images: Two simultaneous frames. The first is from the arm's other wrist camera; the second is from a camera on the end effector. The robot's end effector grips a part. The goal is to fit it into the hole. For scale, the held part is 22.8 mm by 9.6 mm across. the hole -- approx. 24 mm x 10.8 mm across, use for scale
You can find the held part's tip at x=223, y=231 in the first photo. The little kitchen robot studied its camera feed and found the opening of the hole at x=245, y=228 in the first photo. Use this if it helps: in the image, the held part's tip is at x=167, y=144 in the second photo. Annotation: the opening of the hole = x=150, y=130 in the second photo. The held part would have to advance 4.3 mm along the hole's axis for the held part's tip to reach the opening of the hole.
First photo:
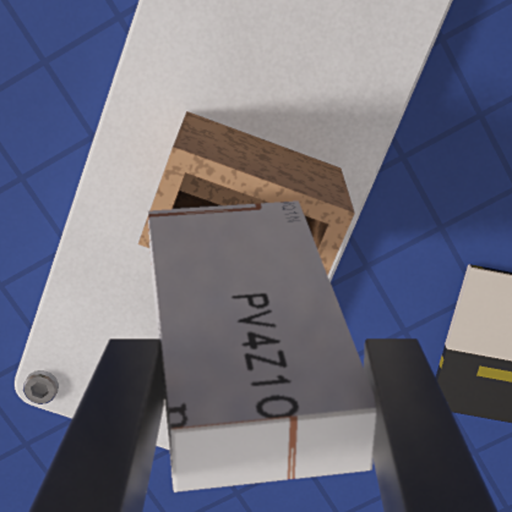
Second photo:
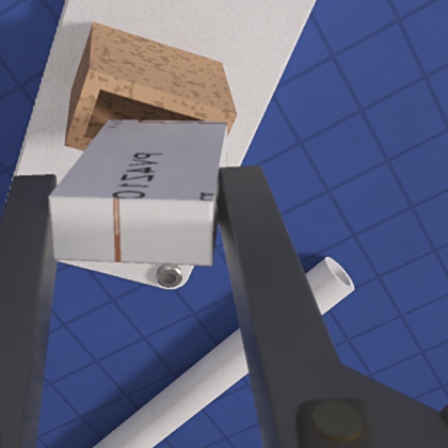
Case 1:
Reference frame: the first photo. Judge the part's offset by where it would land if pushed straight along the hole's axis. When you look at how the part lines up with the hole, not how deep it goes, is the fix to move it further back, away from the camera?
Yes
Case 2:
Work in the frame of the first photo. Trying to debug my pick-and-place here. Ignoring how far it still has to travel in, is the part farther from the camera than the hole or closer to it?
Closer
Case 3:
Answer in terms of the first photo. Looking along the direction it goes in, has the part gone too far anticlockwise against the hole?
Yes
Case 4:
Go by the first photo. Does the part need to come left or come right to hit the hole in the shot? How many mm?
Right, 3.3 mm
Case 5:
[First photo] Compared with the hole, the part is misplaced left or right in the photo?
Left
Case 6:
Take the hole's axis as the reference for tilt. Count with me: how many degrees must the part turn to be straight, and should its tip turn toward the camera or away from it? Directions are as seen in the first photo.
12 degrees, away from the camera.
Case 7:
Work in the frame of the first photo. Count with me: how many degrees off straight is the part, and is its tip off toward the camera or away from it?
12 degrees, toward the camera.
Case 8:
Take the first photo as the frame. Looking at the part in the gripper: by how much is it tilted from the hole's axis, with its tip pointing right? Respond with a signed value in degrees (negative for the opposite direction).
-10
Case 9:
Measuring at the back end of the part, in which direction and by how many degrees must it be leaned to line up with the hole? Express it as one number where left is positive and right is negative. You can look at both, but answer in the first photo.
+10°
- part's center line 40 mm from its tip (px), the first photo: x=266, y=410
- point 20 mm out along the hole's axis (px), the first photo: x=243, y=276
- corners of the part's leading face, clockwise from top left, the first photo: x=147, y=209, x=298, y=199, x=295, y=252, x=150, y=262
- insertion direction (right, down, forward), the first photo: [0.00, -0.31, 0.95]
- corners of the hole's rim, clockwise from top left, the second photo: x=100, y=88, x=216, y=124, x=197, y=169, x=83, y=136
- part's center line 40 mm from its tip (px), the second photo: x=137, y=215
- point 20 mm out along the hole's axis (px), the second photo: x=153, y=181
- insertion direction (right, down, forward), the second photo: [-0.03, -0.52, 0.86]
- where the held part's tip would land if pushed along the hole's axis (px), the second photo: x=166, y=134
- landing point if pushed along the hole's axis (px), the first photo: x=225, y=222
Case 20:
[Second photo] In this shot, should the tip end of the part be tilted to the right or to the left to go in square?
It should be tilted to the left.
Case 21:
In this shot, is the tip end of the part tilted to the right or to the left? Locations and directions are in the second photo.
It's tilted to the right.
